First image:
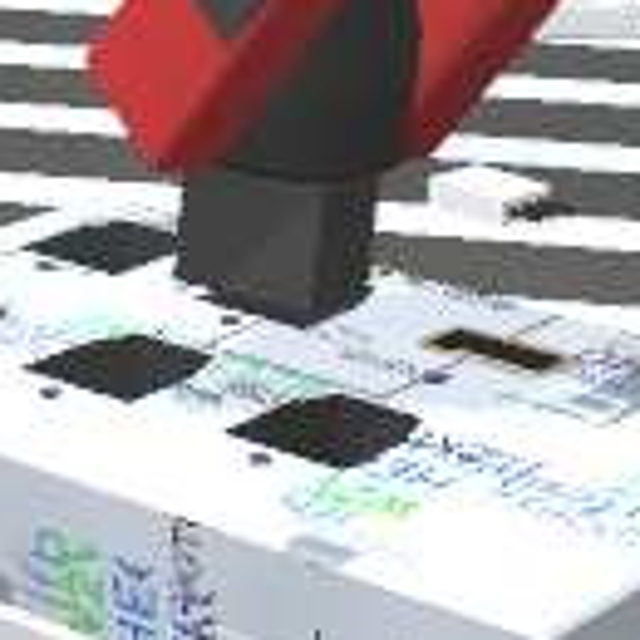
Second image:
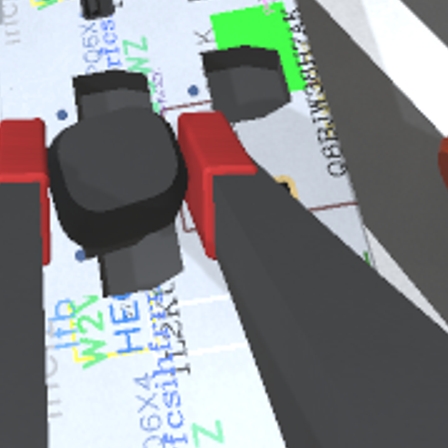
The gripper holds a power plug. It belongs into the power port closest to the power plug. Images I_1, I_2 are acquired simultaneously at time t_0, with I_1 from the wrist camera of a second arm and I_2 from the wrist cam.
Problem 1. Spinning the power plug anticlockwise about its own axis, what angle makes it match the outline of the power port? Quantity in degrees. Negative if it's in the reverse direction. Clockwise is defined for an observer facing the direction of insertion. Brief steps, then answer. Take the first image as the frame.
Across its bottom, its midline runs from [214, 268] to [349, 303]
Matched to the power port, that would run from [221, 267] to [343, 305]
So it's rolled about 9° anticlockwise
Answer: -9
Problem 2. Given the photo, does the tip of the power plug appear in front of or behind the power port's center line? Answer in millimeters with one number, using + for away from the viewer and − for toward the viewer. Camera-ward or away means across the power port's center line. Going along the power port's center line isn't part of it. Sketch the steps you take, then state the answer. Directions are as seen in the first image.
The first image: bottom at [281, 285], power port at [332, 428]
The second image: bottom at [114, 204], power port at [137, 246]
Let g be the gap along the axis, d the offset away from the first image's camera, and s the offset to the right in the first image
s ≈ -4.4 mm
In the first image it looks 12.2 mm out along the axis: 0.93 g + 0.37 d = 12.2
In the second image it looks -0.3 mm across the axis (right is positive): 0.94 d + 0.35 s = -0.3
Solving: g = 12.6 mm, d = 1.3 mm
Answer: 1.3
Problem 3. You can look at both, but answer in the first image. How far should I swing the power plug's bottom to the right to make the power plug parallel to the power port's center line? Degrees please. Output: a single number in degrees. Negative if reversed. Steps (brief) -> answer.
Bottom at [281, 285]
20 mm back along its center line: [307, 52]
If it were straight, that would be at [280, 55]
The difference has a component of 26.3 px to the right
At about 11.99 px/mm, that's 26.3 / 11.99 = 2.2 mm
Its upper end leans asin(2.2 / 20) = 6° that way, so its bottom points to the left
Answer: 6
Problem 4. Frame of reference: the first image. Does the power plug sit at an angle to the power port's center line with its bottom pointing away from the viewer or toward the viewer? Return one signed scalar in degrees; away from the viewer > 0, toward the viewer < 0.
-5
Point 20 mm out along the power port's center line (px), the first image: [333, 208]
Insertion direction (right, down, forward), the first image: [-0.01, 0.88, 0.48]
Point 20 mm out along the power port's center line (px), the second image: [123, 219]
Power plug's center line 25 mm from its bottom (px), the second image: [116, 163]
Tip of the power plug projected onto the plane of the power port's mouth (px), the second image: [123, 222]
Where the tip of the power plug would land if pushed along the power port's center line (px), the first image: [282, 422]
